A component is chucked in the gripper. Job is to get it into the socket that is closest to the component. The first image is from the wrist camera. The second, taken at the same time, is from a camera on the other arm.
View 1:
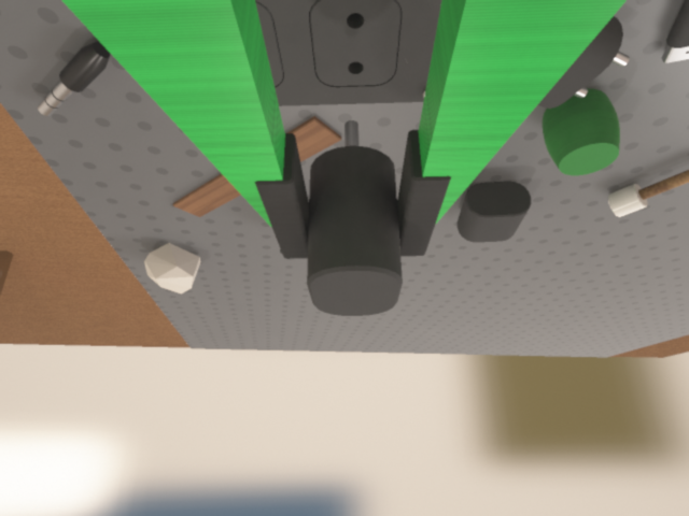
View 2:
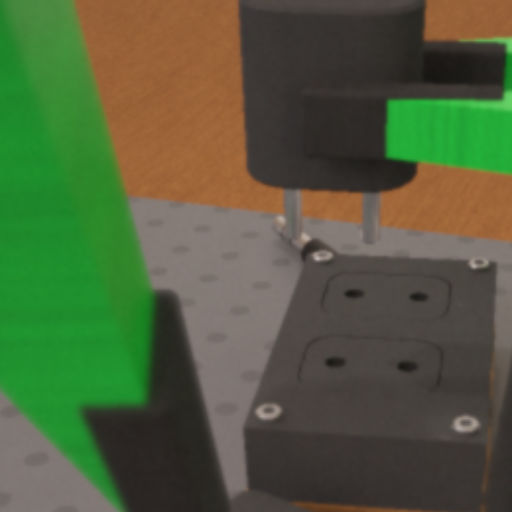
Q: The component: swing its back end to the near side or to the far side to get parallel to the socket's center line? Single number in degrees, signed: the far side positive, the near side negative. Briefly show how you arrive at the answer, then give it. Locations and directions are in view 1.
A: Tip at (351, 143)
50 mm back along its center line: (354, 285)
If it were straight, that would be at (354, 285)
The difference has a component of 0.6 px to the near side
At about 1.2 px/mm, that's 0.6 / 1.2 = 0.5 mm
Its back end leans asin(0.5 / 50) = 1° that way, so its tip points to the far side
Answer: +1

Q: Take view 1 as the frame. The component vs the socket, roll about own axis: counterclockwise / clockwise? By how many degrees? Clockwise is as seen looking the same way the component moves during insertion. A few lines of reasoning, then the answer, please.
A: Across its tip, its midline runs from (345, 143) to (358, 143)
Matched to the socket, that would run from (345, 143) to (358, 143)
So it's rolled about 0°
Answer: 0°

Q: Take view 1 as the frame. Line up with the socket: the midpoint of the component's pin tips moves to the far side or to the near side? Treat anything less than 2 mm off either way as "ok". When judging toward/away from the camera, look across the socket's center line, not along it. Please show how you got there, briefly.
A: View 1: tip at (351, 143), socket at (355, 45)
View 2: tip at (332, 239), socket at (371, 364)
Let g be the gap along the axis, d the offset away from view 1's camera, and s the offset to the right in view 1
s ≈ -2.0 mm
In view 1 it looks 29.1 mm out along the axis: 0.65 g + 0.76 d + 0.01 s = 29.1
In view 2 it looks -10.1 mm across the axis (right is positive): -1.0 d - 0.09 s = -10.1
Solving: g = 32.8 mm, d = 10.3 mm
Answer: Near side

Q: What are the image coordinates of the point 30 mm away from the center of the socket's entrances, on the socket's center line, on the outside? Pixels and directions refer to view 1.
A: (357, 115)

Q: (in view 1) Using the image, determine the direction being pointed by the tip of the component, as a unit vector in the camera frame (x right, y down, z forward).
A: [-0.01, -0.91, 0.41]

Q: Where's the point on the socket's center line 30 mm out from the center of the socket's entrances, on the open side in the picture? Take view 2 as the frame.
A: (373, 254)

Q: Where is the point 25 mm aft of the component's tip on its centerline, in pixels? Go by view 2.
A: (331, 133)

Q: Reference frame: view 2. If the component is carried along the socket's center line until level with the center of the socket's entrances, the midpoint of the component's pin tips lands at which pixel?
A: (333, 358)

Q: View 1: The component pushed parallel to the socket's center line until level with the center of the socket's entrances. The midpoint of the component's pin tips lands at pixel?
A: (350, 70)
